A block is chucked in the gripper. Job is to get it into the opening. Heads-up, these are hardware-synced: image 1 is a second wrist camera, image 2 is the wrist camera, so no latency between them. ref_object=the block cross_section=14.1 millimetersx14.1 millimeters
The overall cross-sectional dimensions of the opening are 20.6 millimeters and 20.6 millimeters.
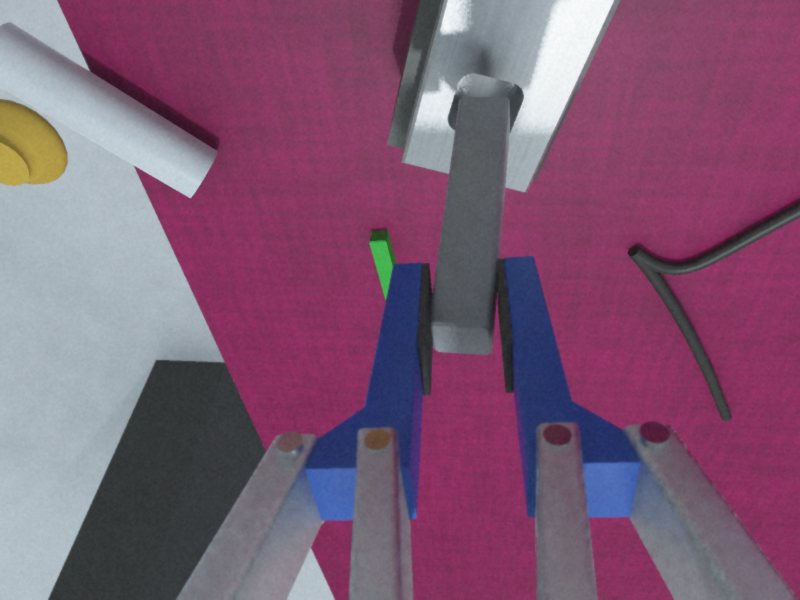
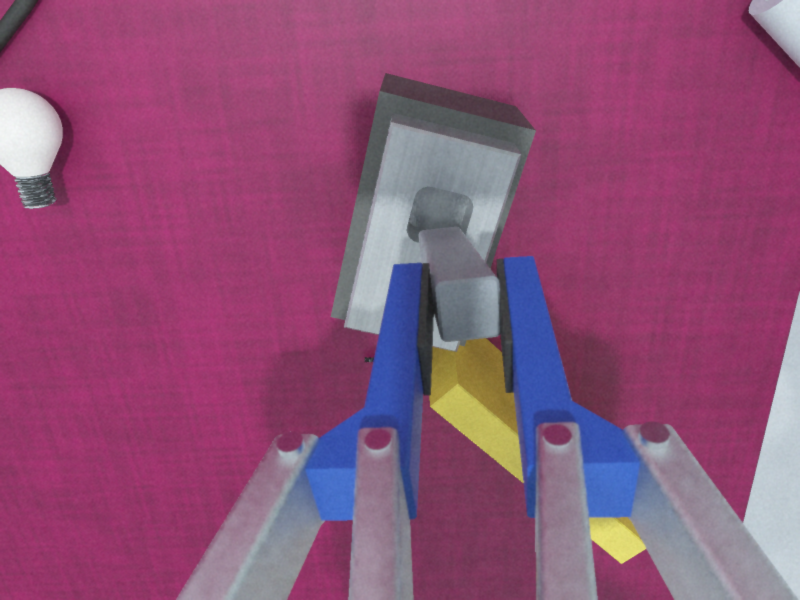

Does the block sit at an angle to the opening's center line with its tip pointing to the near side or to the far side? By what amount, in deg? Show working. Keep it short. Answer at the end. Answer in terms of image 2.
If it were straight, the block would be seen about 22° from end-on
It's seen about 12° from end-on
Its back end leans 22 - 12 = 10° to the near side, so its tip points to the far side
=> Far side, 10 deg

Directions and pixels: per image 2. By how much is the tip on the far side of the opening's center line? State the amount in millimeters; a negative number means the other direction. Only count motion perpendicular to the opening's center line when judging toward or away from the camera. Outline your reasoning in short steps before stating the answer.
Image 2: tip at (441, 249), opening at (439, 218)
Image 1: tip at (485, 114), opening at (484, 108)
Let g be the gap along the axis, d the offset away from image 2's camera, and s the offset to the right in image 2
s ≈ -0.6 mm
In image 2 it looks 9.9 mm out along the axis: 0.33 g + 0.94 d = 9.9
In image 1 it looks 1.7 mm out along the axis: 0.51 g - 0.85 d + 0.07 s = 1.7
Solving: g = 13.2 mm, d = 5.9 mm
=> 5.9

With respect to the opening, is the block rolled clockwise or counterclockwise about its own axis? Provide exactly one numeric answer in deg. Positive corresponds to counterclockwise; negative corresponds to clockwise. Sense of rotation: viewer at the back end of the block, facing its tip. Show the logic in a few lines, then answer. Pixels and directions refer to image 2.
Across its tip, its midline runs from (422, 251) to (460, 246)
Matched to the opening, that would run from (422, 244) to (459, 253)
So it's rolled about 20° counterclockwise
=> 20
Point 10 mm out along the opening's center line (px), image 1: (484, 126)
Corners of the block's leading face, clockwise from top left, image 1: (461, 97), (507, 96), (507, 131), (464, 131)
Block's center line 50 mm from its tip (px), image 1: (469, 256)
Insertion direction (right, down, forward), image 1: [0.11, -0.74, 0.67]
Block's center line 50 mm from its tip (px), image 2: (457, 284)
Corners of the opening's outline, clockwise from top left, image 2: (418, 183), (476, 197), (460, 252), (403, 239)
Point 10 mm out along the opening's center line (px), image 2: (440, 228)
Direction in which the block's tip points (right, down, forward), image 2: [-0.02, -0.26, 0.97]
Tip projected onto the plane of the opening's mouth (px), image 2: (439, 234)
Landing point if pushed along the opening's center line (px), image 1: (485, 90)
